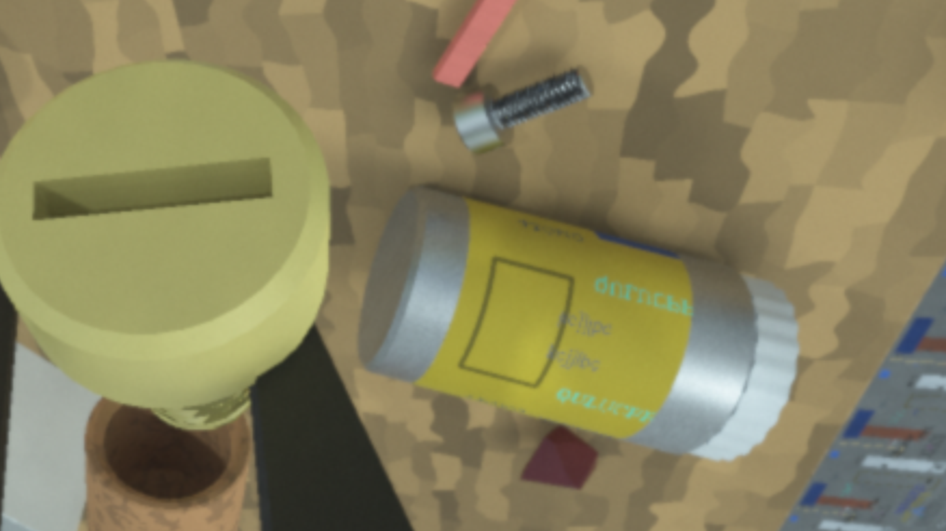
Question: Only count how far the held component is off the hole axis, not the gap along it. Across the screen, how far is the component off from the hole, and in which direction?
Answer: 4 mm to the right

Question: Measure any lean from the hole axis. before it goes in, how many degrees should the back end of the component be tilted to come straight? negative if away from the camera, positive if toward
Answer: -17°

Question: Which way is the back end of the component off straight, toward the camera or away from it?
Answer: Toward the camera, by 17°.

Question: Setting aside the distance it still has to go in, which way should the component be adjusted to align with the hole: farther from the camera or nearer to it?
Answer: Nearer

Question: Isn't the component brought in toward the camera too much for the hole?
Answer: No

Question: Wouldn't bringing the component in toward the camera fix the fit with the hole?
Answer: Yes

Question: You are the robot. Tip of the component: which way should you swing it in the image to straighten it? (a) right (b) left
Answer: b

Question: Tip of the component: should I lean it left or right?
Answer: Left.
